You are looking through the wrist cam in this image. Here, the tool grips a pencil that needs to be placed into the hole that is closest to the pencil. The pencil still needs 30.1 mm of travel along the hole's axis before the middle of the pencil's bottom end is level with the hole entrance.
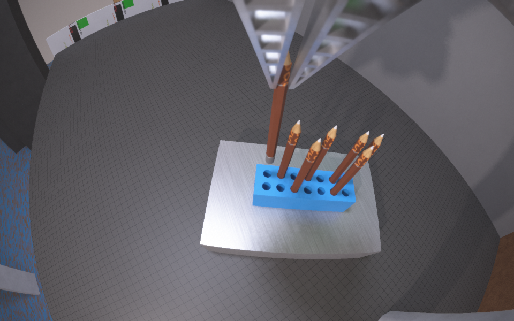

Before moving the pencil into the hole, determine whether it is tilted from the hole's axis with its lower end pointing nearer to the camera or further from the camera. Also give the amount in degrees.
0.8 degrees further
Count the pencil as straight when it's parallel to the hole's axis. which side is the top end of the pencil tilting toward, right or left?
left
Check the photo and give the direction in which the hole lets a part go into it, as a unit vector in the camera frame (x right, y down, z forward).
[-0.06, 0.53, 0.85]
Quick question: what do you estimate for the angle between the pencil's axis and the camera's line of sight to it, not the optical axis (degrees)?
31.7
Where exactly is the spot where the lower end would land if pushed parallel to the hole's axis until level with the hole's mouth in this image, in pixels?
[266, 173]
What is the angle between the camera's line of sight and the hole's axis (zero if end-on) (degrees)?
28.9
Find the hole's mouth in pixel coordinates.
[267, 173]
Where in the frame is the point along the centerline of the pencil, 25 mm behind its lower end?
[271, 147]
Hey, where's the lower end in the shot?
[269, 160]
